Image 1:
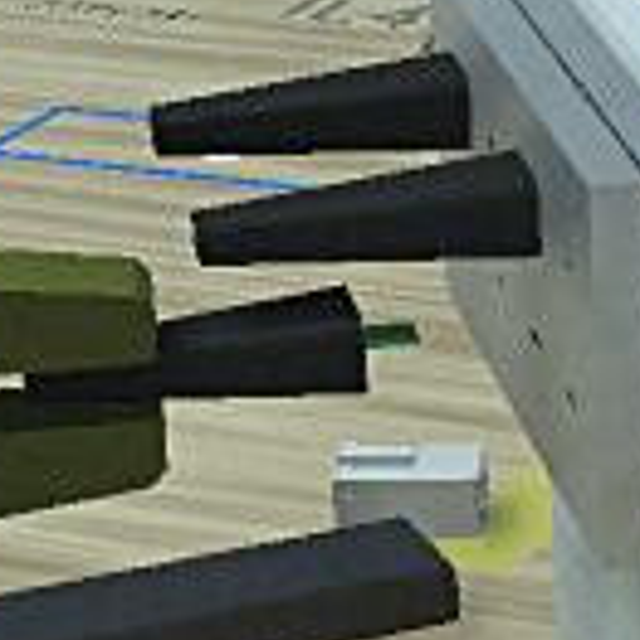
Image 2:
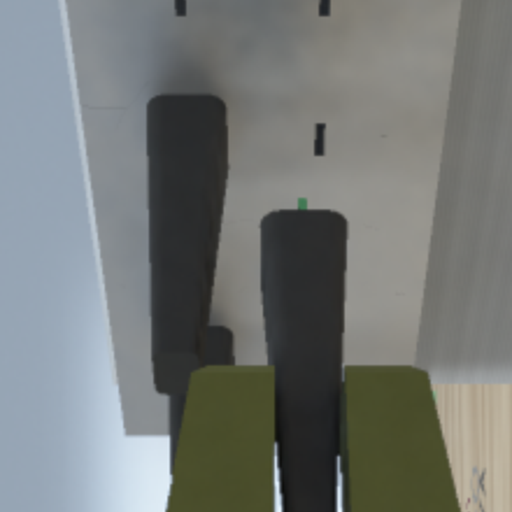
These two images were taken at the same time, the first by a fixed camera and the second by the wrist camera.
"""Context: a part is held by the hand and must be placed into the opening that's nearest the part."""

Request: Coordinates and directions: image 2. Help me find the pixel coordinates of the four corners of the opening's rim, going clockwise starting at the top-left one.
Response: (315, 122), (325, 122), (324, 156), (314, 156)
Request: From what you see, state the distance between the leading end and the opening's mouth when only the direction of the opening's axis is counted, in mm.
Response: 11 mm
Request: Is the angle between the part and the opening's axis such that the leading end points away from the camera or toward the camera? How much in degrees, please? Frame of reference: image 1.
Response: 0°
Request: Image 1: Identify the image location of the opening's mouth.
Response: (534, 337)
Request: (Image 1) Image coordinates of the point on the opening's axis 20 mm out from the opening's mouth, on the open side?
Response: (318, 361)
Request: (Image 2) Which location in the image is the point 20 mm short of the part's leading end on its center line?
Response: (306, 378)
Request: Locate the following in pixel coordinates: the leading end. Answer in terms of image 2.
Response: (302, 213)
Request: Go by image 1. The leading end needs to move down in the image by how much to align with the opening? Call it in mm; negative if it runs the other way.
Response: +2
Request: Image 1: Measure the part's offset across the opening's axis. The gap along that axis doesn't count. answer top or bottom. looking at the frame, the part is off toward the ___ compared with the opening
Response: top
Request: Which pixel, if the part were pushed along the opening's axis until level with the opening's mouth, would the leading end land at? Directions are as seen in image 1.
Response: (534, 318)
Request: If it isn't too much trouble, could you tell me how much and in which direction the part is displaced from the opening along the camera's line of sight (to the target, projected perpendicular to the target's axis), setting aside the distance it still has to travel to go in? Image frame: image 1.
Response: 1 mm toward the camera
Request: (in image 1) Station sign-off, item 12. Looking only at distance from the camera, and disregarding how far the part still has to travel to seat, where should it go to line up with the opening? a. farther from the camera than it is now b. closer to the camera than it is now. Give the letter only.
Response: a
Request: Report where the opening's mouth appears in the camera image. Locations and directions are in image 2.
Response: (319, 139)
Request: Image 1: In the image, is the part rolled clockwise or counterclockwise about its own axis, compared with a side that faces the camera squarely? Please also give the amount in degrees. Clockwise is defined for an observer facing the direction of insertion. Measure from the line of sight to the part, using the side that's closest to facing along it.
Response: Unclear from this view: somewhere between 63° clockwise and 11° clockwise. I'd look again from closer, or from another side.
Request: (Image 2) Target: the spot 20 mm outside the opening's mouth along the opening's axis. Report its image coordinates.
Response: (325, 287)
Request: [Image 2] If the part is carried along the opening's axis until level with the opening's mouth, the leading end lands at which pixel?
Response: (300, 135)
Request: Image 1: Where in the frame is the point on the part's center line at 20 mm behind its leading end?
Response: (197, 356)
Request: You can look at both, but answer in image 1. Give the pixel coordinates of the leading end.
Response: (415, 332)
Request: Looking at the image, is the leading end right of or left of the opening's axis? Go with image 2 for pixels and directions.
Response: left
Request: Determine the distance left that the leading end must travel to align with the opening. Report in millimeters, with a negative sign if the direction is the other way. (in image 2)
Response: -2
